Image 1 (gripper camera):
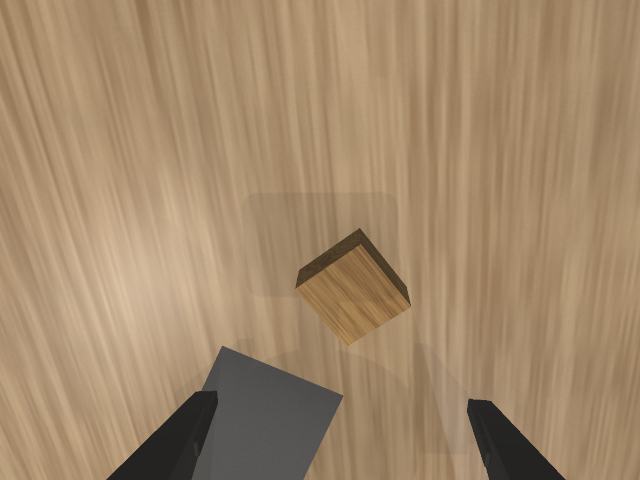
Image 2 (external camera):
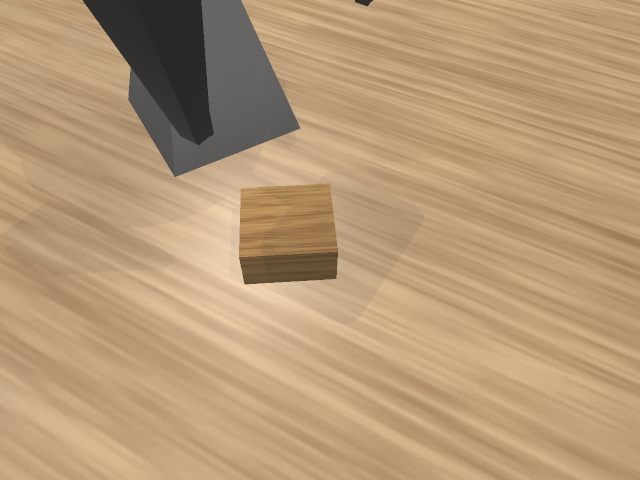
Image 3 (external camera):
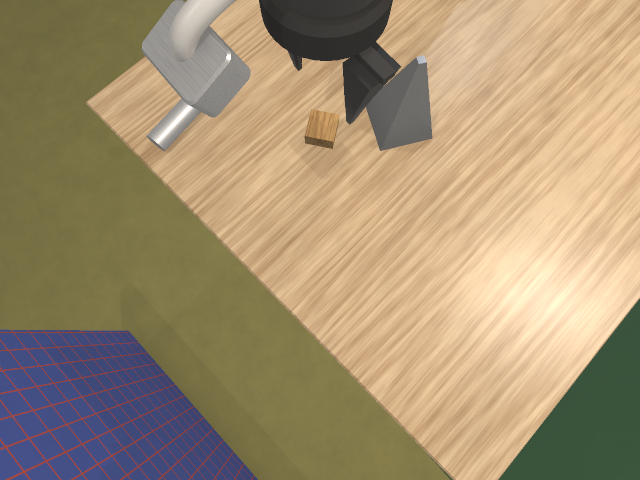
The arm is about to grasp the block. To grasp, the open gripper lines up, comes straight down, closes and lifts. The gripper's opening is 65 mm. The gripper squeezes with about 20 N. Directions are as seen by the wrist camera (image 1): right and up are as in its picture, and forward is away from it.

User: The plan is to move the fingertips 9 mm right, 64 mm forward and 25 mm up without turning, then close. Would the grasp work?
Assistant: Yes
